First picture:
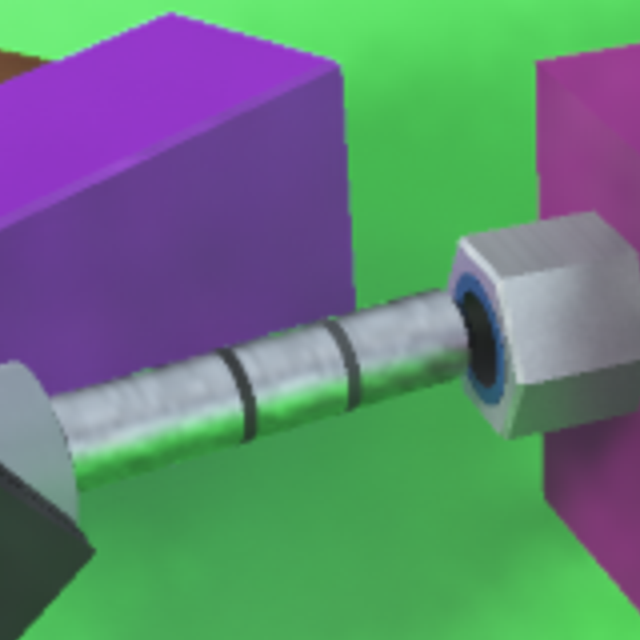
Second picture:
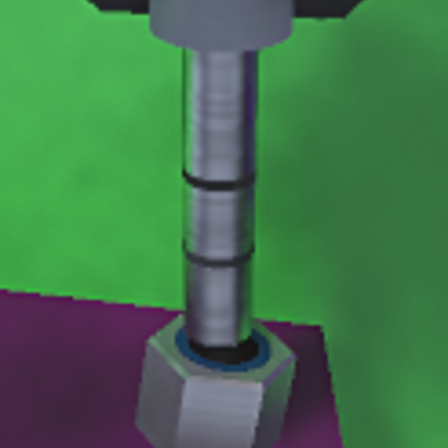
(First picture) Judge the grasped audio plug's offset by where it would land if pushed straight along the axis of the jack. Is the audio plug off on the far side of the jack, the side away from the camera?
No

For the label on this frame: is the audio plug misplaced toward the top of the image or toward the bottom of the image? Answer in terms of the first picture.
Top

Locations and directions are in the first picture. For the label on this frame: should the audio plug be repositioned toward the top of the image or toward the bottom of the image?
Bottom

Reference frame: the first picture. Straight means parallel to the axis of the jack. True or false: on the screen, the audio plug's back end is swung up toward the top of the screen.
False

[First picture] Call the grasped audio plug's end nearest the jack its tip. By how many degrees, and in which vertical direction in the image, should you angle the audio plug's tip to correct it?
4° down

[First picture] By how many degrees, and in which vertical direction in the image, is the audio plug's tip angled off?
4° up

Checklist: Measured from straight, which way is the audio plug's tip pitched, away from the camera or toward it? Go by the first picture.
The tip is pitched 7° away from the camera.

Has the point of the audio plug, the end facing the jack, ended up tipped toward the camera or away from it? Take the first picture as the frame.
Away from it
